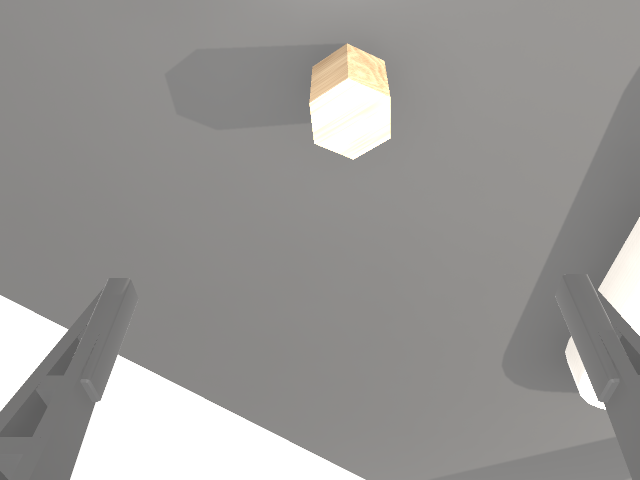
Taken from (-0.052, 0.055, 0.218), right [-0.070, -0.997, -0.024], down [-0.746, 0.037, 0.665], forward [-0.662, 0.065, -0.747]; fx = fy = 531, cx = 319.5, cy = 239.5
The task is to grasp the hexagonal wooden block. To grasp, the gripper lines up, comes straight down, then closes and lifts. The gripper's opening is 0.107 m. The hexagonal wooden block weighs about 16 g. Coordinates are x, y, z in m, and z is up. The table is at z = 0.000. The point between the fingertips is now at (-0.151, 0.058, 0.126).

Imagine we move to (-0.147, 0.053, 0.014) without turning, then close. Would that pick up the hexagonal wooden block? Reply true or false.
true
